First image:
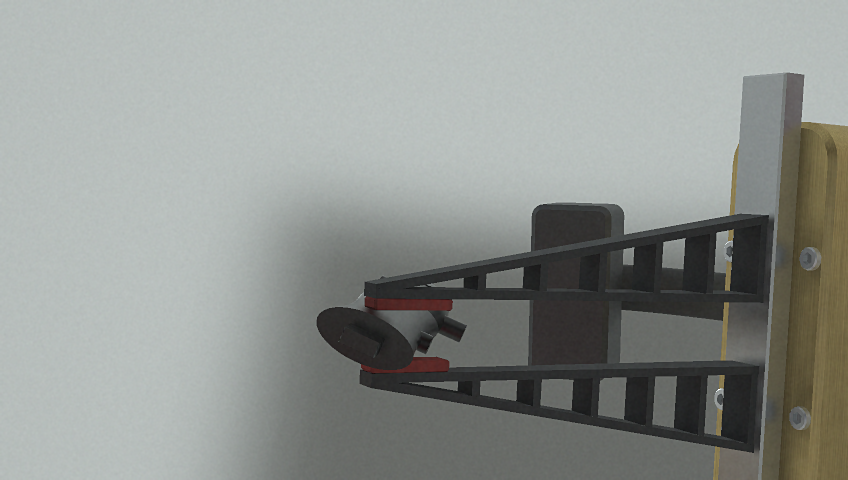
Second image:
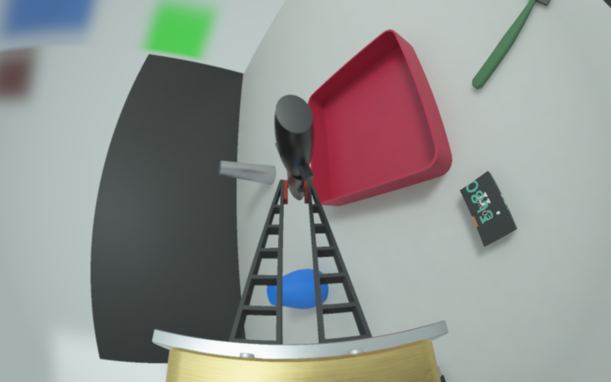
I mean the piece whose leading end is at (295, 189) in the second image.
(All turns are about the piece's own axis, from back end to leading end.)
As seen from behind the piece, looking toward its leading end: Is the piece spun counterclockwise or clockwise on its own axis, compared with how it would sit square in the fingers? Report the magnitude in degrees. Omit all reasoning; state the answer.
counterclockwise, 21°
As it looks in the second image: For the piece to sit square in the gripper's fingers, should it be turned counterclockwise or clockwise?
clockwise
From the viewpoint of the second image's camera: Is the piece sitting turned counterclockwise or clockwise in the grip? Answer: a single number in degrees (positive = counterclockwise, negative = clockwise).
21
